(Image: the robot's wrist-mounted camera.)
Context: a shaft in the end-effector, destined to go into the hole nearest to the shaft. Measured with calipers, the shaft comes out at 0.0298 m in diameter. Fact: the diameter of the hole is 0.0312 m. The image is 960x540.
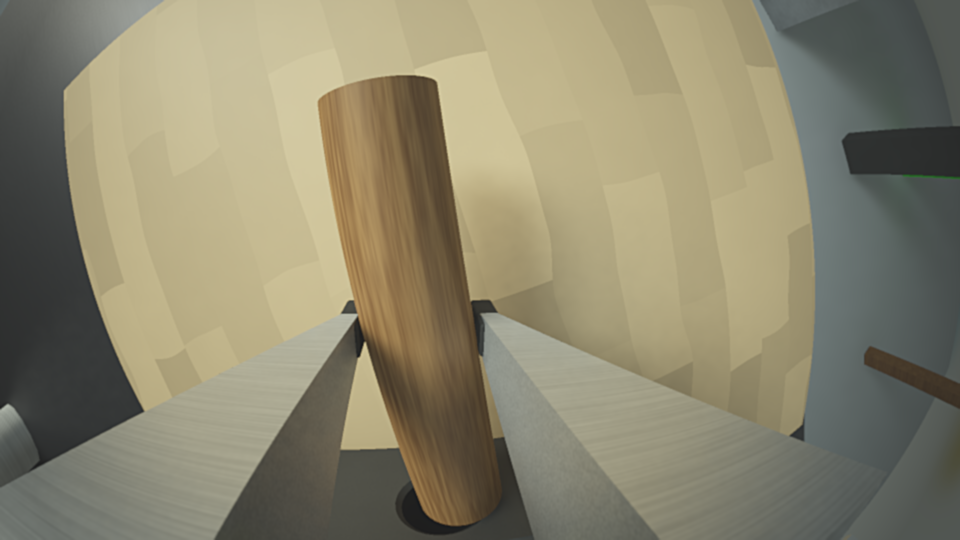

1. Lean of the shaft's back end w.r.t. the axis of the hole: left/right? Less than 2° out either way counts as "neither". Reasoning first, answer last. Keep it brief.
Tip at (460,493)
50 mm back along its center line: (431,384)
If it were straight, that would be at (443,375)
The difference has a component of 12.7 px left
At about 3.39 px/mm, that's 12.7 / 3.39 = 3.7 mm
Its back end leans asin(3.7 / 50) = 4° that way, so its tip points right
=> Left

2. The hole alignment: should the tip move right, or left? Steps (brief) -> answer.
Tip at (460,493), hole at (442,499)
Gap along the axis ≈ 1.9 mm
Pushed straight in, it lands at (461,496)
Its miss has a component of 18.6 px right
Scale that way ≈ 2.75 px/mm
Offset = 18.6 / 2.75 = 6.8 mm
=> Left

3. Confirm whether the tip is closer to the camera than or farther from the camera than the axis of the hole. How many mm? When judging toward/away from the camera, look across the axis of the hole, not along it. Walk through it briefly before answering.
Tip at (460,493), hole at (442,499)
Gap along the axis ≈ 1.9 mm
Pushed straight in, it lands at (461,496)
Its miss has a component of 0.4 px farther from the camera
Scale that way ≈ 1.85 px/mm
Offset = 0.4 / 1.85 = 0.2 mm
=> Farther, 0.2 mm

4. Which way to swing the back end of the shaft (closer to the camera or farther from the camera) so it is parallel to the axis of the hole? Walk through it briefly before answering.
Tip at (460,493)
50 mm back along its center line: (431,384)
If it were straight, that would be at (443,375)
The difference has a component of 6.5 px closer to the camera
At about 1.52 px/mm, that's 6.5 / 1.52 = 4.3 mm
Its back end leans asin(4.3 / 50) = 5° that way, so its tip points farther from the camera
=> Farther
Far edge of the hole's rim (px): (438,473)
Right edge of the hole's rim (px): (485,492)
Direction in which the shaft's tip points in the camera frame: [0.14, 0.95, 0.26]
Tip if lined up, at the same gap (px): (442,496)
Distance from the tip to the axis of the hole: 6.8 mm
